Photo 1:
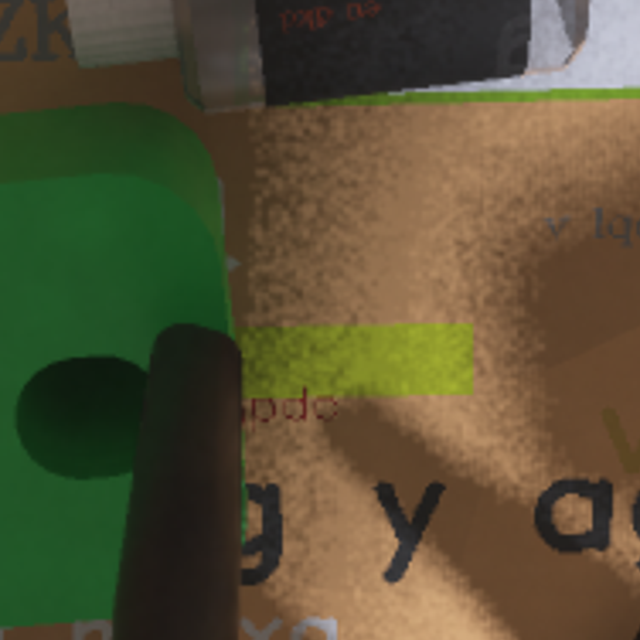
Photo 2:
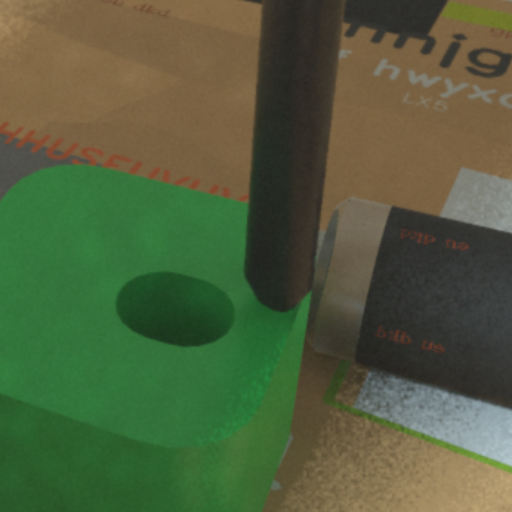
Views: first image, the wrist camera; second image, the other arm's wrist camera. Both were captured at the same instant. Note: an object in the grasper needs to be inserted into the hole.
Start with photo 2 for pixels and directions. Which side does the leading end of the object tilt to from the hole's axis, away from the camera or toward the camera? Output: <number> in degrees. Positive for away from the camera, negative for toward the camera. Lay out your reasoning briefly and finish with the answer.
Leading end at (276, 298)
30 mm back along its center line: (291, 125)
If it were straight, that would be at (298, 126)
The difference has a component of 0.1 px away from the camera
At about 4.2 px/mm, that's 0.1 / 4.2 = 0.0 mm
Its rear end leans asin(0.0 / 30) = 0° that way
=> 0
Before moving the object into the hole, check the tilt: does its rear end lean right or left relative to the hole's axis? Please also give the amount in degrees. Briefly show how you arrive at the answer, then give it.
Leading end at (276, 298)
30 mm back along its center line: (291, 125)
If it were straight, that would be at (298, 126)
The difference has a component of 6.7 px left
At about 7.9 px/mm, that's 6.7 / 7.9 = 0.8 mm
Its rear end leans asin(0.8 / 30) = 2° that way, so its leading end points right
=> left, 2 degrees
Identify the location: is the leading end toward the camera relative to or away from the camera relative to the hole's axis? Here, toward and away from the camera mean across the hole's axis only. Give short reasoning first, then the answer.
Photo 2: leading end at (276, 298), hole at (174, 307)
Photo 1: leading end at (197, 346), hole at (91, 418)
Let g be the gap along the axis, d the offset away from photo 2's camera, and s the offset to the right in photo 2
s ≈ 14.2 mm
In photo 2 it looks 2.4 mm out along the axis: 0.74 g + 0.68 d - 0.04 s = 2.4
In photo 1 it looks -9.6 mm out along the axis: 0.38 g - 0.81 d - 0.44 s = -9.6
Solving: g = 0.1 mm, d = 4.2 mm
=> away
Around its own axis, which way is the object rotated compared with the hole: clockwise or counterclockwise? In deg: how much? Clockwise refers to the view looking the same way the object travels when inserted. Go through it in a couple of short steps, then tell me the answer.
Across its leading end, its midline runs from (259, 289) to (293, 308)
Matched to the hole, that would run from (255, 293) to (296, 304)
So it's rolled about 22° clockwise
=> clockwise, 22 degrees
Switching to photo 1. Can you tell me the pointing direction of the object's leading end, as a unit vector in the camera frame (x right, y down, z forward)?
[0.06, -0.29, 0.96]
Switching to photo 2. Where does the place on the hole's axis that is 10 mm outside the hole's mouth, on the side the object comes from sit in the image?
(178, 254)
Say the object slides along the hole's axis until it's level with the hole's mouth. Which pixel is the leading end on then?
(275, 300)
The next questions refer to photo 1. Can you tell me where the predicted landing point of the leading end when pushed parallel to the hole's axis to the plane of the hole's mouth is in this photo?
(197, 345)
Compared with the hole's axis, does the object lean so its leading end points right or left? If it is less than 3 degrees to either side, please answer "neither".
neither
